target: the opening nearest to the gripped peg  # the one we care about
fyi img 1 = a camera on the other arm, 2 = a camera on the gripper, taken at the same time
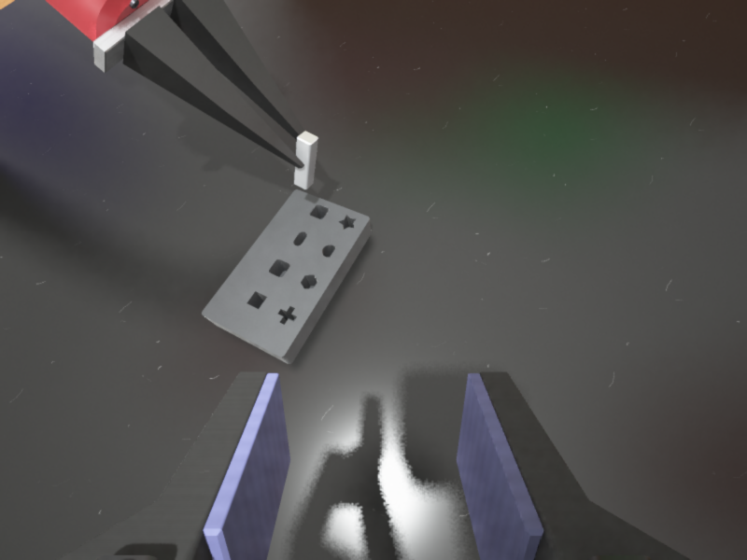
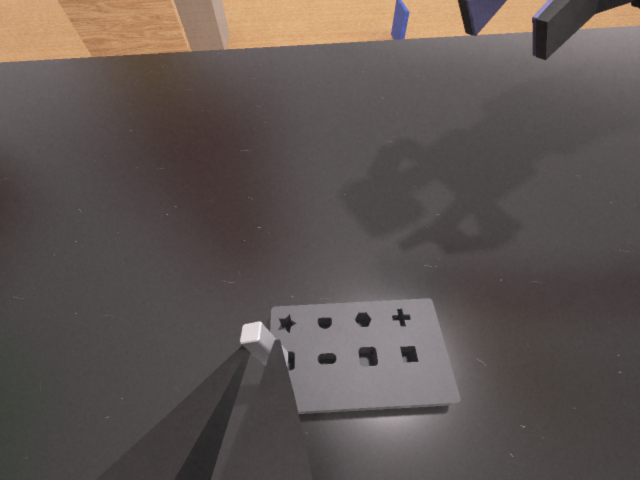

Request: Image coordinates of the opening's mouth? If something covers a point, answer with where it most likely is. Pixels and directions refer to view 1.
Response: (319, 211)

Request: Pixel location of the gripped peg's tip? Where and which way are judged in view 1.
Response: (303, 183)

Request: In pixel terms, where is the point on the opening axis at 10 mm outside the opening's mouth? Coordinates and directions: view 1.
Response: (316, 203)

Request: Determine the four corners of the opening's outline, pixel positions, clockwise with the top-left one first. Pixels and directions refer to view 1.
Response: (316, 203), (329, 208), (321, 219), (309, 214)

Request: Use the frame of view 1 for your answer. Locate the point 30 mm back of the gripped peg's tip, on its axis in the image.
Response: (306, 147)

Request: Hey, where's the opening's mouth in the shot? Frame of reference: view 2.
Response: (285, 360)

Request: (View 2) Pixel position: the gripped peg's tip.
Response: (279, 361)

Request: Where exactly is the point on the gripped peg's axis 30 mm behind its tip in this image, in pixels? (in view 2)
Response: (257, 338)

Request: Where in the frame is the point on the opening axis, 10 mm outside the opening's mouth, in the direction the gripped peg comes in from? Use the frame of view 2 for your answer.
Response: (284, 357)

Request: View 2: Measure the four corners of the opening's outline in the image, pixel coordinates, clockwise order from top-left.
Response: (277, 352), (294, 351), (294, 369), (276, 370)

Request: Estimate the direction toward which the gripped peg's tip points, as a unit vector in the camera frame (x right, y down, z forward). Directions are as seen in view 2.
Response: [0.30, 0.68, 0.67]

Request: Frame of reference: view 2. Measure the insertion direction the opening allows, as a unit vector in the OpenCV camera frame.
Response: [0.02, 0.57, 0.82]

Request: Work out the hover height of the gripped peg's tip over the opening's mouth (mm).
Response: 29 mm

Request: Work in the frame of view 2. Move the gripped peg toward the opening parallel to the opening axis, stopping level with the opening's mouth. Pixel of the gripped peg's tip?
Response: (285, 371)

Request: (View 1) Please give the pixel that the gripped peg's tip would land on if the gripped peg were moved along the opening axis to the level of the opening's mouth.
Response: (312, 208)

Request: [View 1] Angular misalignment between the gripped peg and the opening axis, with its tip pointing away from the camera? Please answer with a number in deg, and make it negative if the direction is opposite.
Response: -3.2

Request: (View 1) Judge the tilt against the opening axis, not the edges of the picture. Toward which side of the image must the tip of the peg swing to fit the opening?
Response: Right

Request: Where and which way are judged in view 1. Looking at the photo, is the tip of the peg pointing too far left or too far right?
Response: It's pointing too far left.

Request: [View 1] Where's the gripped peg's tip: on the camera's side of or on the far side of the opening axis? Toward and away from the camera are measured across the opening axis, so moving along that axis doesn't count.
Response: Far side

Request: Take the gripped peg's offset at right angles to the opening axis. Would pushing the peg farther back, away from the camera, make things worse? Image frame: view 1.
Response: Yes

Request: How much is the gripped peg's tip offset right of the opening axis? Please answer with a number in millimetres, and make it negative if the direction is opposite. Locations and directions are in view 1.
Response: -4

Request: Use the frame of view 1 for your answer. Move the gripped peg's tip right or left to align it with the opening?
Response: Right

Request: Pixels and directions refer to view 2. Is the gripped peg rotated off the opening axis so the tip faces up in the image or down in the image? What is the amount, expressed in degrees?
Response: Down, 9.8°

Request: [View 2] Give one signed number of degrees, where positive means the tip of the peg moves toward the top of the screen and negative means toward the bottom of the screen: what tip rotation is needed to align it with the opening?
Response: 9.8
